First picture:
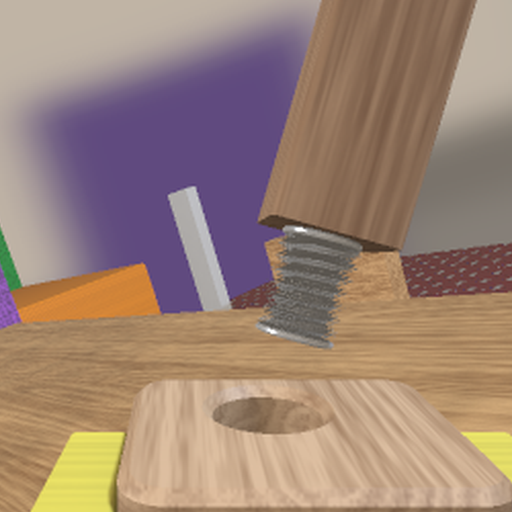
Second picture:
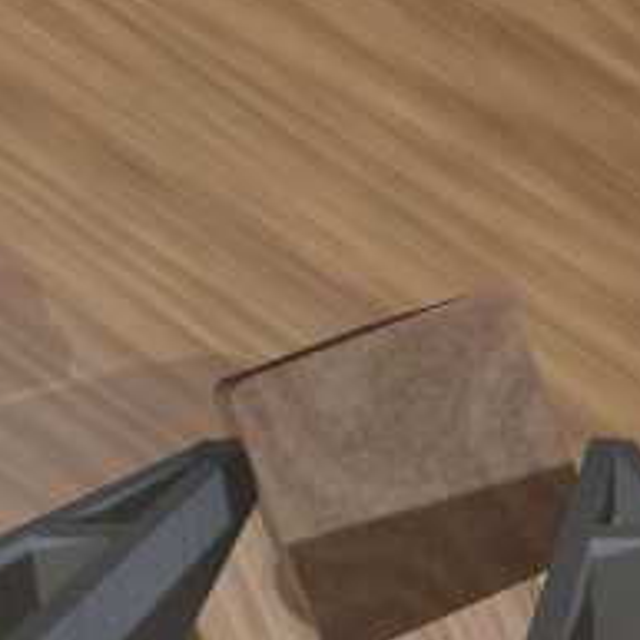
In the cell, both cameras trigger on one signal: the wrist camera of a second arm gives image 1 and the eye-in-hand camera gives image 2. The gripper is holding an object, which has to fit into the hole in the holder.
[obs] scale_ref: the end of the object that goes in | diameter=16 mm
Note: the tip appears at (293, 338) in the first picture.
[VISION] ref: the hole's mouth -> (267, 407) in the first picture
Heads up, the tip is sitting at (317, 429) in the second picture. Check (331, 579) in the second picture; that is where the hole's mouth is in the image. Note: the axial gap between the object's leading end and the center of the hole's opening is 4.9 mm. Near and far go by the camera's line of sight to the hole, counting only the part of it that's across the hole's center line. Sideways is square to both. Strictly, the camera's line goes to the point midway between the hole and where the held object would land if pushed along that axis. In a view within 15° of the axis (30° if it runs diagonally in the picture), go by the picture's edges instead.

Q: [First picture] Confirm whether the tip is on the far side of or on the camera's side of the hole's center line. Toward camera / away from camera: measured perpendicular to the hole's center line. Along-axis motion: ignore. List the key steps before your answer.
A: The first picture: tip at (293, 338), hole at (267, 407)
The second picture: tip at (317, 429), hole at (331, 579)
Let g be the gap along the axis, d the offset away from the first picture's camera, and s the offset to the right in the first picture
s ≈ 3.9 mm
In the first picture it looks 13.4 mm out along the axis: 0.93 g + 0.37 d - 0.01 s = 13.4
In the second picture it looks -19.7 mm out along the axis: 0.36 g - 0.81 d - 0.47 s = -19.7
Solving: g = 4.8 mm, d = 24.2 mm
Answer: far side

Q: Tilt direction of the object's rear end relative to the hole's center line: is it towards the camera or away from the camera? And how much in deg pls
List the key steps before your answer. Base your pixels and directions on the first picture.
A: If it were straight, the object would be seen about 75° from end-on
It's seen about 86° from end-on
Its rear end leans 86 - 75 = 11° away from the camera, so its tip points towards the camera
Answer: away, 11 degrees

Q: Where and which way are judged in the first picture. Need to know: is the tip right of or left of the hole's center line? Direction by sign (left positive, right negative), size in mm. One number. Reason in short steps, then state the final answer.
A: Tip at (293, 338), hole at (267, 407)
Gap along the axis ≈ 4.9 mm
Pushed straight in, it lands at (291, 362)
Its miss has a component of 22.1 px right
Scale that way ≈ 5.73 px/mm
Offset = 22.1 / 5.73 = 3.9 mm
Answer: -3.9

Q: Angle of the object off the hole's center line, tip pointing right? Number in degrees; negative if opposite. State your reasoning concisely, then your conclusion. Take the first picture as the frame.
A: Tip at (293, 338)
50 mm back along its center line: (369, 79)
If it were straight, that would be at (306, 58)
The difference has a component of 67.7 px right
At about 5.75 px/mm, that's 67.7 / 5.75 = 11.8 mm
Its rear end leans asin(11.8 / 50) = 14° that way, so its tip points left
Answer: -14
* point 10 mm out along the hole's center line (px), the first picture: (269, 346)
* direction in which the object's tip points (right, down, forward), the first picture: [-0.26, 0.96, 0.10]
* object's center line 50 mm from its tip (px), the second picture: (347, 441)
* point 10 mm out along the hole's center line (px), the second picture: (323, 603)
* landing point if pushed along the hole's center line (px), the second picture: (322, 421)
